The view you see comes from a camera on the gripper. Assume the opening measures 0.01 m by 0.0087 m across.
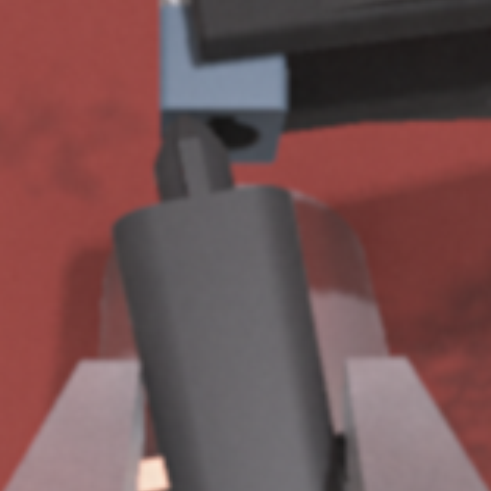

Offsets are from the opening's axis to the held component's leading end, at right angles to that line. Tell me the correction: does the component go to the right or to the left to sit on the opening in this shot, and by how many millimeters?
To the right, 4.0 millimeters

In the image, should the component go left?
No

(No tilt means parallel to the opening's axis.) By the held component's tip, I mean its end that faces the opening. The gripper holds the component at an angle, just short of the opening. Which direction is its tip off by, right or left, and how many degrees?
Left, 10 degrees

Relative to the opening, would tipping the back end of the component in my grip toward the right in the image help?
No

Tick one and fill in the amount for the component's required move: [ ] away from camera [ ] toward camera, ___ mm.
Away from camera, 4.4 mm

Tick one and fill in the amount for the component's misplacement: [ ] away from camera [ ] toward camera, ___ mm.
Toward camera, 4.4 mm

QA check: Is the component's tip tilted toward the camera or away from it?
The tip is tilted 4° away from the camera.
